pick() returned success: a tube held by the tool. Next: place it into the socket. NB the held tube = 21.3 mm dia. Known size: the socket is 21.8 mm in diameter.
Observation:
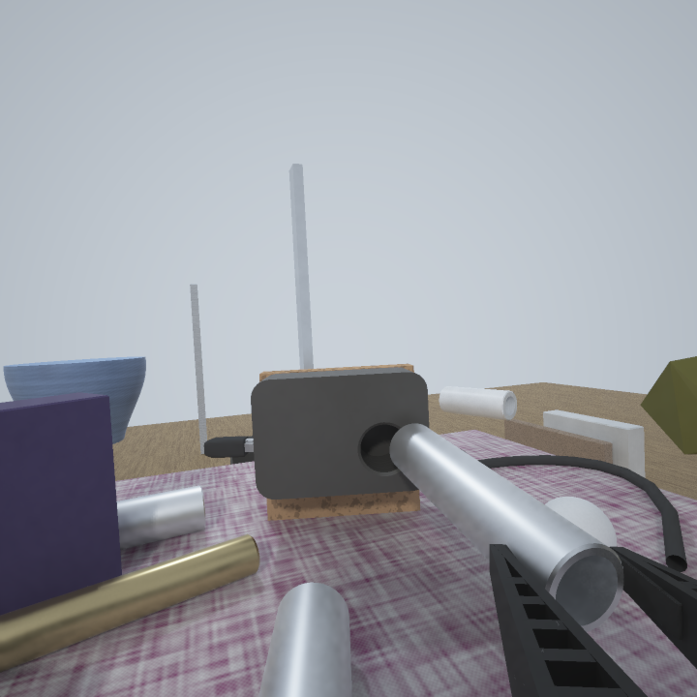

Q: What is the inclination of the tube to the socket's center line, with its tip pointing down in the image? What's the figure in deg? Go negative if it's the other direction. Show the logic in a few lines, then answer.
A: Tip at (412, 447)
50 mm back along its center line: (479, 502)
If it were straight, that would be at (446, 491)
The difference has a component of 13.3 px down in the image
At about 3.17 px/mm, that's 13.3 / 3.17 = 4.2 mm
Its back end leans asin(4.2 / 50) = 5° that way, so its tip points up in the image
=> -5

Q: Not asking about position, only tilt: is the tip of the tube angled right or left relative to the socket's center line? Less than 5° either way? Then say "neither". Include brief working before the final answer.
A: Tip at (412, 447)
50 mm back along its center line: (479, 502)
If it were straight, that would be at (446, 491)
The difference has a component of 34.2 px right
At about 3.18 px/mm, that's 34.2 / 3.18 = 10.8 mm
Its back end leans asin(10.8 / 50) = 12° that way, so its tip points left
=> Left

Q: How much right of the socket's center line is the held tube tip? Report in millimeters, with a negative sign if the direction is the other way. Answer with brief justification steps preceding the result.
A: Tip at (412, 447), socket at (384, 449)
Gap along the axis ≈ 7.2 mm
Pushed straight in, it lands at (409, 443)
Its miss has a component of 24.5 px right
Scale that way ≈ 2.23 px/mm
Offset = 24.5 / 2.23 = 11.0 mm
=> 11.0

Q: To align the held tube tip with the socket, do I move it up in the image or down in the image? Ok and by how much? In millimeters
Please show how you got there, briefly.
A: Tip at (412, 447), socket at (384, 449)
Gap along the axis ≈ 7.2 mm
Pushed straight in, it lands at (409, 443)
Its miss has a component of 5.9 px up in the image
Scale that way ≈ 2.22 px/mm
Offset = 5.9 / 2.22 = 2.7 mm
=> Down, 2.7 mm
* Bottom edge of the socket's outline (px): (384, 473)
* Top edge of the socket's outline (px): (385, 425)
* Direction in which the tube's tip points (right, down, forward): [-0.25, -0.12, 0.96]
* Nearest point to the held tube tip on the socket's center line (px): (387, 454)
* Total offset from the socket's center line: 11.3 mm
